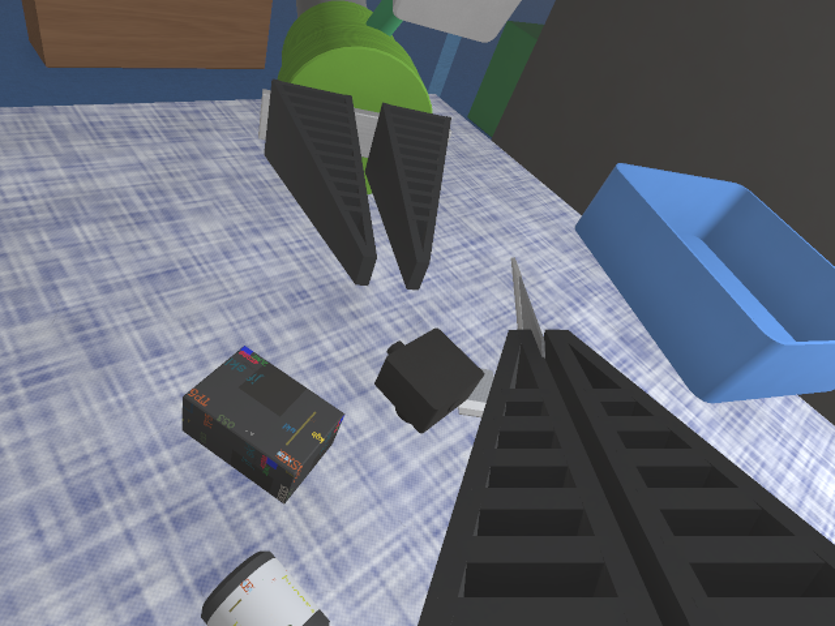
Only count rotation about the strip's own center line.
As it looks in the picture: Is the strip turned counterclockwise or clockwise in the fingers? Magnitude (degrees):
counterclockwise, 10°
